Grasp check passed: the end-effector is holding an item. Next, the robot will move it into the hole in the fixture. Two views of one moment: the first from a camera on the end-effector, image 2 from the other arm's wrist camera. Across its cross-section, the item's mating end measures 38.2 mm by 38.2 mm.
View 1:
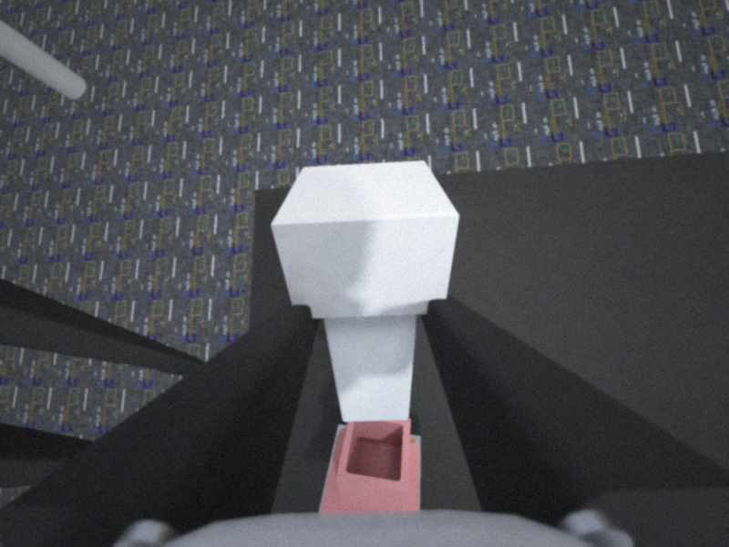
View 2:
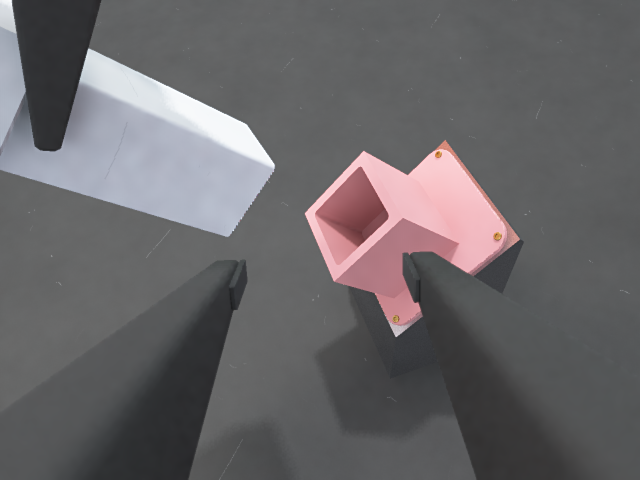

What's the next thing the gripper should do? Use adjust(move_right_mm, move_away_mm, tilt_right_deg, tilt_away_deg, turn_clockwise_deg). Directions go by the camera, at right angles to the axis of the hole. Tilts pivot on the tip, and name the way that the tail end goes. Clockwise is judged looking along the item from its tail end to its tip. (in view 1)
adjust(-0.9, -4.8, 0, 0, 10)
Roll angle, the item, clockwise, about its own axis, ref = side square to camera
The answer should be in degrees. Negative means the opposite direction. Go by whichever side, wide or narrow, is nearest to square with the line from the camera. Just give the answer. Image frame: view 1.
1
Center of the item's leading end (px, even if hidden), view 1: [374, 390]
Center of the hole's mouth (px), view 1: [376, 447]
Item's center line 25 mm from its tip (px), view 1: [373, 366]
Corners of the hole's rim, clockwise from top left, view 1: [355, 417], [403, 424], [400, 481], [345, 472]
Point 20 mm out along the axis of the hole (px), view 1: [375, 434]
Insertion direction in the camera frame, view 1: [0.05, 0.80, 0.60]
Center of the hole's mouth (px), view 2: [349, 215]
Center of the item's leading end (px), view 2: [238, 179]
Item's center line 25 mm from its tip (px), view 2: [188, 160]
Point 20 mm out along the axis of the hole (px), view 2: [322, 204]
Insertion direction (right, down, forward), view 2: [0.71, 0.25, 0.66]
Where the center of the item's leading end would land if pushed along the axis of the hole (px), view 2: [342, 221]
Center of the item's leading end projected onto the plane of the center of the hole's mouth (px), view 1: [376, 440]
